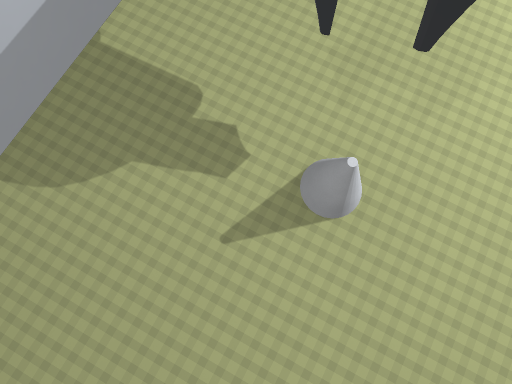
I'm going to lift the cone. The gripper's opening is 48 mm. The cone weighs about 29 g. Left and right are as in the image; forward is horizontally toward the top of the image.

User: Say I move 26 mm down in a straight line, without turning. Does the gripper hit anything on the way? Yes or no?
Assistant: No
